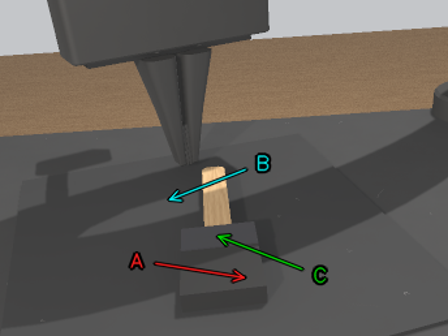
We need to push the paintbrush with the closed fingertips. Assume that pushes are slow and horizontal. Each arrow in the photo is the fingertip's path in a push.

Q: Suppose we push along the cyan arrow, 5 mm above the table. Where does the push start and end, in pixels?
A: From [245, 169] to [169, 199]

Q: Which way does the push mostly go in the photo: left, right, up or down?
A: left

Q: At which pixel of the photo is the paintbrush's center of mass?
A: [219, 236]

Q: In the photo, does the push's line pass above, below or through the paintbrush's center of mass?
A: Above it

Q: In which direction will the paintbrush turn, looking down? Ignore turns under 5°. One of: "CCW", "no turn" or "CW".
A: CCW
